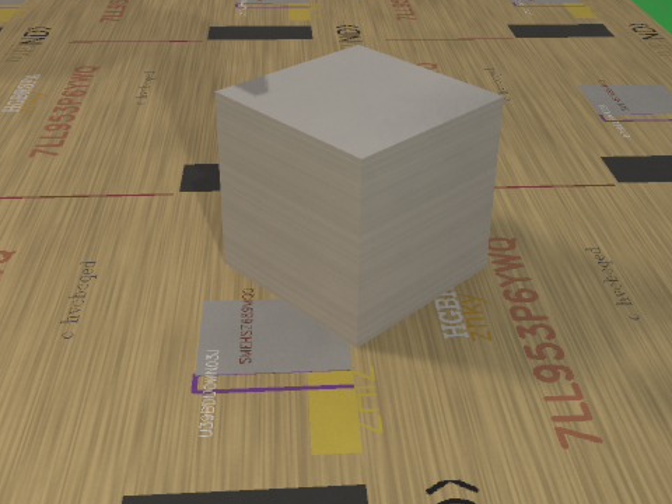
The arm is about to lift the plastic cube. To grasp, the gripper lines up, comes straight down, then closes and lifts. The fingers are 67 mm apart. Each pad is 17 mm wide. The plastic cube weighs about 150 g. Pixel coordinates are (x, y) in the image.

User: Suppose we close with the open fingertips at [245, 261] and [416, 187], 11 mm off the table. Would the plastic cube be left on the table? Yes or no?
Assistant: No
